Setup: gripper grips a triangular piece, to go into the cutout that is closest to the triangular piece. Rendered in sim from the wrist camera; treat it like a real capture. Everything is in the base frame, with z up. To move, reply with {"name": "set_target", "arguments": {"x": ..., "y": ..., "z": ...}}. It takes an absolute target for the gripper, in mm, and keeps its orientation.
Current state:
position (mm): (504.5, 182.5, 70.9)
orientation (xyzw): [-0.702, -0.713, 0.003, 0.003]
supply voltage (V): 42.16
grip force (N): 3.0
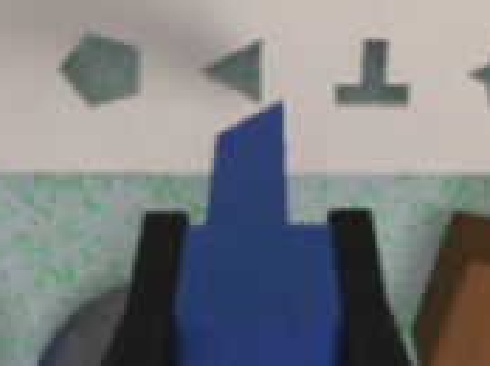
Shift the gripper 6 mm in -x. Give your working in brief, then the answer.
Now at (504.5, 182.5, 70.9)
Move by (-6.0, 0.0, 0.0)
x: 504.5 - 6.0 = 498.5
y: 182.5 + 0.0 = 182.5
z: 70.9 + 0.0 = 70.9
=> {"name": "set_target", "arguments": {"x": 498.5, "y": 182.5, "z": 70.9}}
